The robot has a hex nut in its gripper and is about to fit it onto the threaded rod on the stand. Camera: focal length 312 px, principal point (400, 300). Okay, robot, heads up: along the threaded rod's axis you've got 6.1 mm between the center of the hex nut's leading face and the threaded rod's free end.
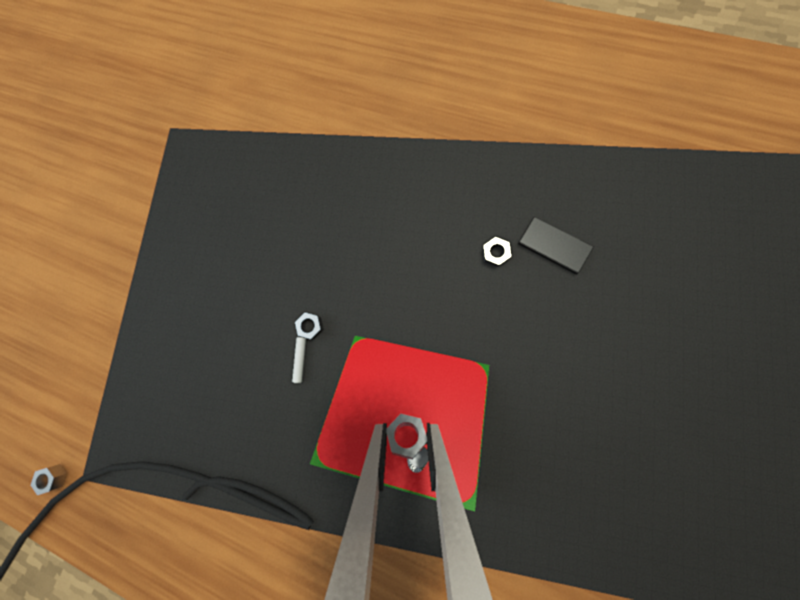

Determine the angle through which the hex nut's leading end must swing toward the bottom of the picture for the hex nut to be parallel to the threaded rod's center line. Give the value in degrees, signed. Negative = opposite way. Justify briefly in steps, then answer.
Leading end at (406, 438)
10 mm back along its center line: (406, 434)
If it were straight, that would be at (406, 434)
The difference has a component of 0.5 px toward the top of the picture
At about 2.52 px/mm, that's 0.5 / 2.52 = 0.2 mm
Its tail end leans asin(0.2 / 10) = 1° that way, so its leading end points toward the bottom of the picture
Answer: -1

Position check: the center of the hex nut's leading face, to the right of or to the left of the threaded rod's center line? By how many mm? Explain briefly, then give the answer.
Leading end at (406, 438), threaded rod at (418, 455)
Gap along the axis ≈ 6.1 mm
Pushed straight on, it lands at (406, 440)
Its miss has a component of 11.6 px left
Scale that way ≈ 2.15 px/mm
Offset = 11.6 / 2.15 = 5.4 mm
Answer: 5.4 mm left

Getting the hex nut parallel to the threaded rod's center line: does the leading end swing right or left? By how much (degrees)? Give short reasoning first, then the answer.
Leading end at (406, 438)
10 mm back along its center line: (406, 434)
If it were straight, that would be at (406, 434)
The difference has a component of 0.0 px left
At about 2.34 px/mm, that's 0.0 / 2.34 = 0.0 mm
Its tail end leans asin(0.0 / 10) = 0° that way
Answer: 0 degrees

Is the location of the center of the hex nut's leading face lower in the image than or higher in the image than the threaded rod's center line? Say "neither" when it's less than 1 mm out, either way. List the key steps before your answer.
Leading end at (406, 438), threaded rod at (418, 455)
Gap along the axis ≈ 6.1 mm
Pushed straight on, it lands at (406, 440)
Its miss has a component of 15.6 px toward the top of the picture
Scale that way ≈ 2.36 px/mm
Offset = 15.6 / 2.36 = 6.6 mm
Answer: higher
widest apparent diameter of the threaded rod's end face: 23 px
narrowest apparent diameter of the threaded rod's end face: 21 px
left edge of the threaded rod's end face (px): (408, 455)
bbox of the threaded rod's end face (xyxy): [408, 444, 428, 467]
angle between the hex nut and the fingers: 48 degrees
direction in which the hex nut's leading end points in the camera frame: [0.02, 0.54, 0.84]
